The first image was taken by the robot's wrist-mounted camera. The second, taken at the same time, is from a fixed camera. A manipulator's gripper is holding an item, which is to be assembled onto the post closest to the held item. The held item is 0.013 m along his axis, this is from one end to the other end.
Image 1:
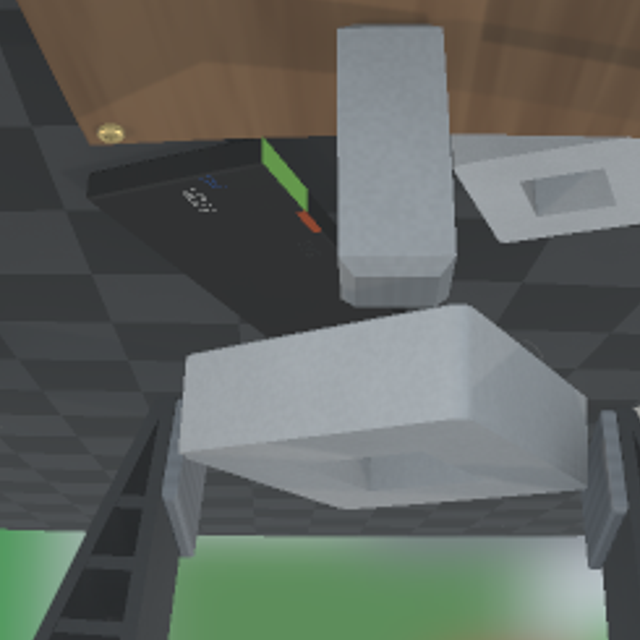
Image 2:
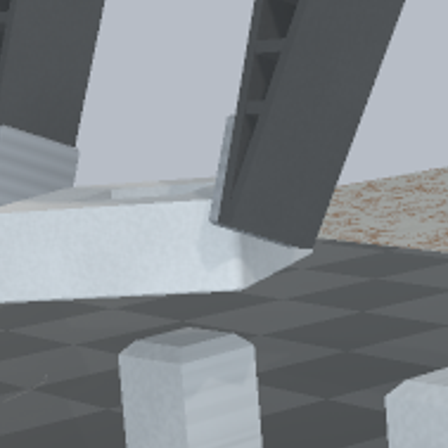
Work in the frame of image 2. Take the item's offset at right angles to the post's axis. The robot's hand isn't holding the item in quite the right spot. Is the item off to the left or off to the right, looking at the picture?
It's off to the left.

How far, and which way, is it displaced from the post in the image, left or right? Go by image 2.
3.9 mm left

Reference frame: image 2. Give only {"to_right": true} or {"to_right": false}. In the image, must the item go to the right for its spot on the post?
{"to_right": true}

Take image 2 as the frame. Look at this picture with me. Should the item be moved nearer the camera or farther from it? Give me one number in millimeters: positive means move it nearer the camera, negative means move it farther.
-3.0 mm

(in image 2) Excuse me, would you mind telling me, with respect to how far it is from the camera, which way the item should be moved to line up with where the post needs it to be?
Farther from the camera

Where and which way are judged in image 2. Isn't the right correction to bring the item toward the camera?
No

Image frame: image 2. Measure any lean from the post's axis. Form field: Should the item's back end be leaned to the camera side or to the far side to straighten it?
The back end should be leaned 3° to the camera side.
